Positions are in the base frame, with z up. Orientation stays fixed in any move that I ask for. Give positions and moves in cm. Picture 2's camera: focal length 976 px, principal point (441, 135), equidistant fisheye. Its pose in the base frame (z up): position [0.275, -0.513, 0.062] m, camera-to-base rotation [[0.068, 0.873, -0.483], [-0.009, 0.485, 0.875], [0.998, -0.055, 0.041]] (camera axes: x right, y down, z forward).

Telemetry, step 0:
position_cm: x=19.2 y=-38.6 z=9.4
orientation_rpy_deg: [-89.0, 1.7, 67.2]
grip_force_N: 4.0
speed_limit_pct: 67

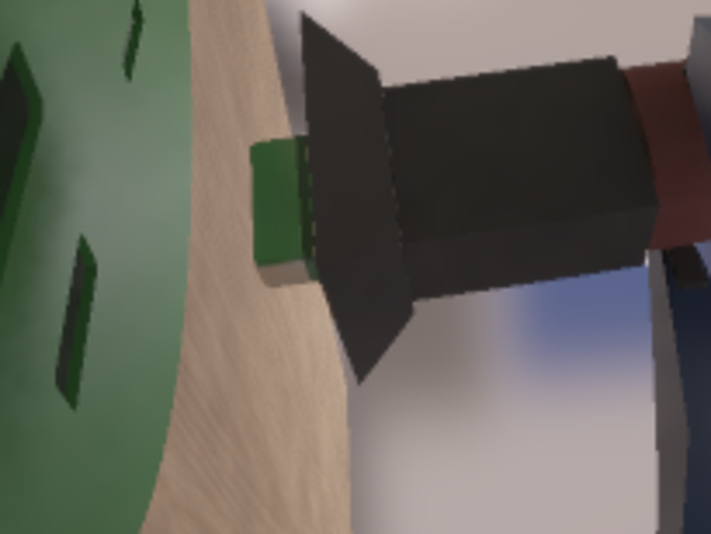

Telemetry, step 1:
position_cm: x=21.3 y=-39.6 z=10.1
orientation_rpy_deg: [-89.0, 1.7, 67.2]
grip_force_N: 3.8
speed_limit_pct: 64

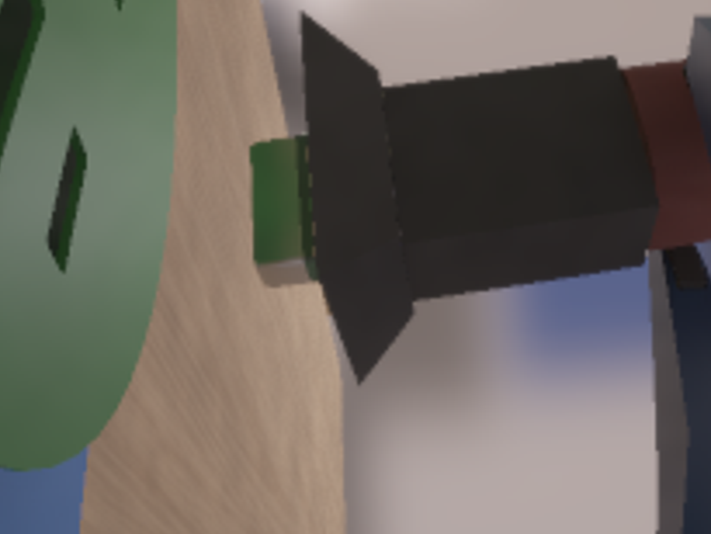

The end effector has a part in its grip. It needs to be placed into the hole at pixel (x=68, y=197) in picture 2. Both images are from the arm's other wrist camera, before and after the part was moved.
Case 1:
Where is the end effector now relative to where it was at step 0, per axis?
x=2.1 y=-1.0 z=0.7
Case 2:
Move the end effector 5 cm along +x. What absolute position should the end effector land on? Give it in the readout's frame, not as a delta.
x=26.3 y=-39.6 z=10.1
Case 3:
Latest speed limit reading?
64%
